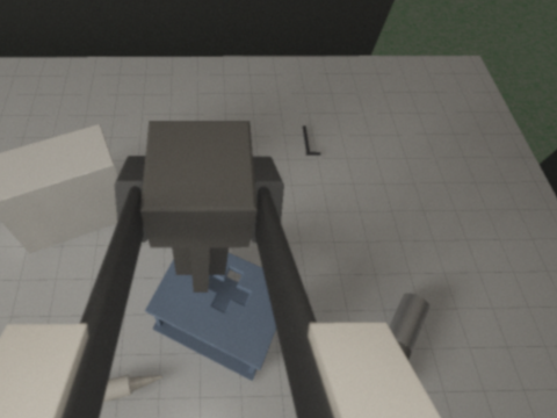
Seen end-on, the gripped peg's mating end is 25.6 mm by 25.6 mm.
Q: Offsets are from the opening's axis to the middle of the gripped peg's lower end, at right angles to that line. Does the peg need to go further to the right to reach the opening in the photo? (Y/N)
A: Y

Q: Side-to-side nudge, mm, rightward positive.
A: 16.0 mm

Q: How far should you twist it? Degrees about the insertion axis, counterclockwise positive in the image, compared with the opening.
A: -26

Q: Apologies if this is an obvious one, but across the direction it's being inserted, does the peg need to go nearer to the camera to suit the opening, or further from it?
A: further

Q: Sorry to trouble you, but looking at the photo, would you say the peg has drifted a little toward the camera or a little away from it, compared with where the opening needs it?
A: toward

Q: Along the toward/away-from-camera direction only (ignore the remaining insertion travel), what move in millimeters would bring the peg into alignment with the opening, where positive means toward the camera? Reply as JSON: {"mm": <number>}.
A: {"mm": -4.9}
